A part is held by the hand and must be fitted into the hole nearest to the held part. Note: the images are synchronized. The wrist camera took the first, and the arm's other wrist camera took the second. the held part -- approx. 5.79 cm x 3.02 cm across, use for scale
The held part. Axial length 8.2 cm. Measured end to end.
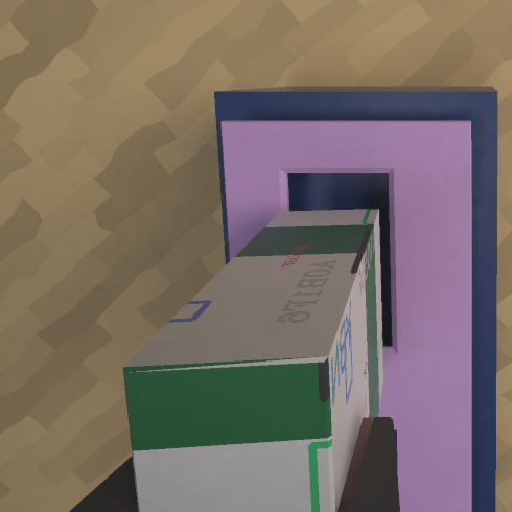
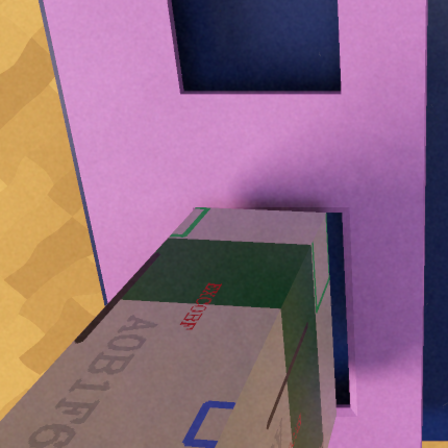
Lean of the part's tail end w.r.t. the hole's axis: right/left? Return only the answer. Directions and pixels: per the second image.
left
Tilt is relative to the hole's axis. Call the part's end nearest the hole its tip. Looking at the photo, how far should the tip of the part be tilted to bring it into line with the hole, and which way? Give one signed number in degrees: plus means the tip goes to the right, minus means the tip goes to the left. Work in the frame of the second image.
-5°
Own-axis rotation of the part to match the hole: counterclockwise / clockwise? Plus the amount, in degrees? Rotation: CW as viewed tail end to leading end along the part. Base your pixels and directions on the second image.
0 degrees
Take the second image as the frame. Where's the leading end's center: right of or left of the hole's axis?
left
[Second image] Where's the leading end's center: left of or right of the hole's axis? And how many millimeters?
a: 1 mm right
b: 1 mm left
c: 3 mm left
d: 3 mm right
c
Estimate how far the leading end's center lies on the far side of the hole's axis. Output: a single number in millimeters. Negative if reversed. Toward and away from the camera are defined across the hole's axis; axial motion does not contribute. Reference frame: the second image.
-7
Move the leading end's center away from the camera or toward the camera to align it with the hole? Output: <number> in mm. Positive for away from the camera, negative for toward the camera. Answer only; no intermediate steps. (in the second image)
7
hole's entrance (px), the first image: (339, 264)
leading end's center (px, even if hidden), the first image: (334, 297)
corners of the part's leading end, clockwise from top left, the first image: (282, 212), (377, 210), (382, 375), (292, 380)
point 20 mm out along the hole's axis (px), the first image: (321, 289)
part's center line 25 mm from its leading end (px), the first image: (317, 338)
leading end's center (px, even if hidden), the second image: (271, 315)
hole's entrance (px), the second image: (281, 320)
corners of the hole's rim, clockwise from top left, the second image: (201, 214), (341, 214), (350, 411), (229, 411)
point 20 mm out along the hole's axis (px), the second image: (266, 372)
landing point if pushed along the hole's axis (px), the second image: (277, 295)
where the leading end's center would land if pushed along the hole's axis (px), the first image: (341, 285)
